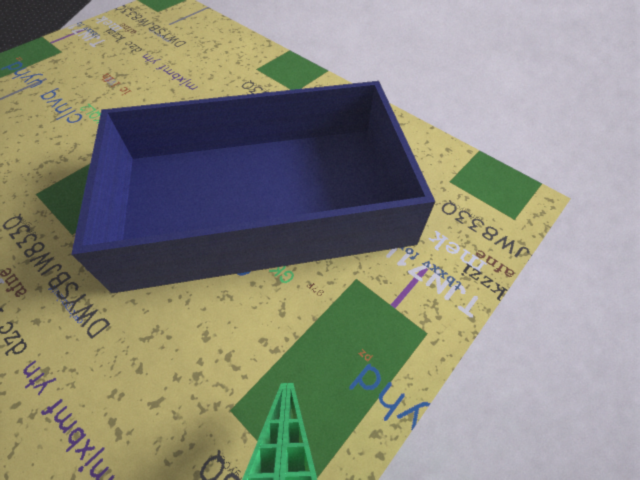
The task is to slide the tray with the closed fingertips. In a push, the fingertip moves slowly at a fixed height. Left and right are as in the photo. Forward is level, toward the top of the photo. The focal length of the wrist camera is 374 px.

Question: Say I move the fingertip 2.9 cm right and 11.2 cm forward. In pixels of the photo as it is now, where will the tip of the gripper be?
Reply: (346, 188)

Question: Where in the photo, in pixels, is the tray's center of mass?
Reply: (259, 184)

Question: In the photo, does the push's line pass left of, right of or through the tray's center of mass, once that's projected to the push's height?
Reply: Right of it

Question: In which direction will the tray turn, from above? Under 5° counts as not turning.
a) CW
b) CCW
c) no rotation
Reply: b
